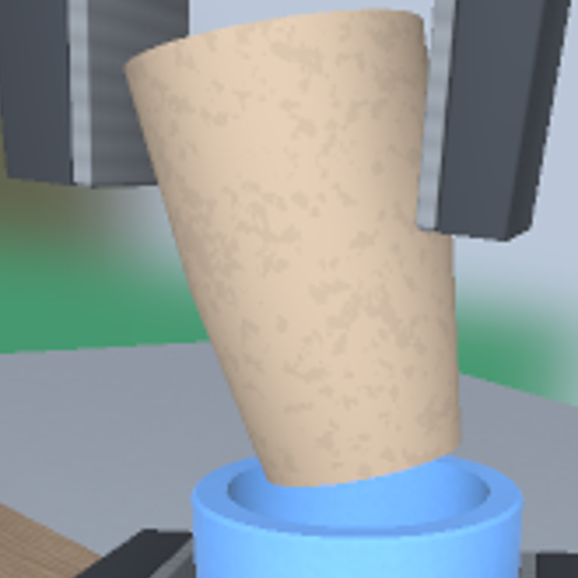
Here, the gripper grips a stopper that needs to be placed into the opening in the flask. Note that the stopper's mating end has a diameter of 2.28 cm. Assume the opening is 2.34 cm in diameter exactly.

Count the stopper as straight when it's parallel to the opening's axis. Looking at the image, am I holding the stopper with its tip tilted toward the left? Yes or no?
No

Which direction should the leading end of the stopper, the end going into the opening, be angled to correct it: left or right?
left

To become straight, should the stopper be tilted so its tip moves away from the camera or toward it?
It should be tilted so its tip moves away from the camera.

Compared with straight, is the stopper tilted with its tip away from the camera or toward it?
It's tilted with its tip toward the camera.

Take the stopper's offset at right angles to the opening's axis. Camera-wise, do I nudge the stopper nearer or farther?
nearer
